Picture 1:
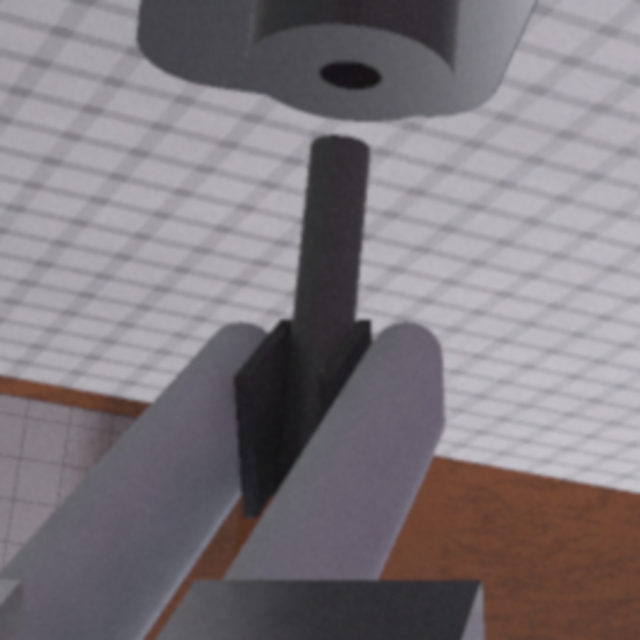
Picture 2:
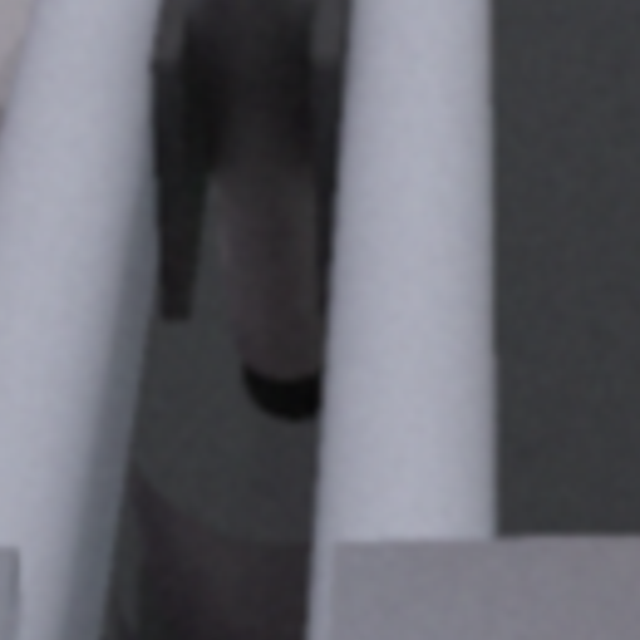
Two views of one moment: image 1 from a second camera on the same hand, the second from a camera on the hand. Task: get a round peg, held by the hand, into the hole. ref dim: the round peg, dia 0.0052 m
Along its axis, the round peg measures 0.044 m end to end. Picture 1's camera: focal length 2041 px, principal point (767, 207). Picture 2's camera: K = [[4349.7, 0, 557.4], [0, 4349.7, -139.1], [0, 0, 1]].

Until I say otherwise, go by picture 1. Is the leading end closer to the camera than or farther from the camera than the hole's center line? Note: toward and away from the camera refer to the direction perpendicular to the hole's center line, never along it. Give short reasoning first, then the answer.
Picture 1: leading end at (340, 147), hole at (350, 75)
Picture 2: leading end at (287, 328), hole at (297, 371)
Let g be the gap along the axis, d the offset away from picture 1's camera, and s the offset to the right in picture 1
s ≈ -0.2 mm
In picture 1 it looks 6.3 mm out along the axis: 0.88 g + 0.47 d = 6.3
In picture 2 it looks 2.0 mm out along the axis: 0.42 g + 0.86 d + 0.3 s = 2.0
Solving: g = 8.0 mm, d = -1.5 mm
Answer: Closer
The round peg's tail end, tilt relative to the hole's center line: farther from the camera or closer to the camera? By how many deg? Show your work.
If it were straight, the round peg would be seen about 64° from end-on
It's seen about 64° from end-on
Its tail end leans 64 - 64 = 0°
Answer: 0°
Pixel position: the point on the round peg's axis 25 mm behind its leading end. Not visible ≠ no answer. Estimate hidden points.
(313, 425)
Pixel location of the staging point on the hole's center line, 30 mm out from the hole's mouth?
(319, 398)
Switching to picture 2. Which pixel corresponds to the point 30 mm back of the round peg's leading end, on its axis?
(252, 16)
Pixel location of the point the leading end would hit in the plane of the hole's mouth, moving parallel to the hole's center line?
(295, 396)
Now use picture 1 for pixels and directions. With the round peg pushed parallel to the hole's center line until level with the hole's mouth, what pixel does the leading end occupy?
(348, 68)
